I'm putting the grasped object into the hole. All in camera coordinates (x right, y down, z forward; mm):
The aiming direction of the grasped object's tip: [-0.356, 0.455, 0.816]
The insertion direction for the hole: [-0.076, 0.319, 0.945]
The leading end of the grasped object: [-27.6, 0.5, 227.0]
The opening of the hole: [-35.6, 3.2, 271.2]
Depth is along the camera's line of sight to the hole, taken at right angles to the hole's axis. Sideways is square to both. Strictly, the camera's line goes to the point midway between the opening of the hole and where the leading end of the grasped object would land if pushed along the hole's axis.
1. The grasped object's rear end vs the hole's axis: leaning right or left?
right

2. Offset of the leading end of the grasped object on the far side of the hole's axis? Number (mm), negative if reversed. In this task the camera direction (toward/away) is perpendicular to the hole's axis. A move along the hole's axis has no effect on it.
-12

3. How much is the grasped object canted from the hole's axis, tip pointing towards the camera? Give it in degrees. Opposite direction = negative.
7

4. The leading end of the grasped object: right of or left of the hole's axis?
right
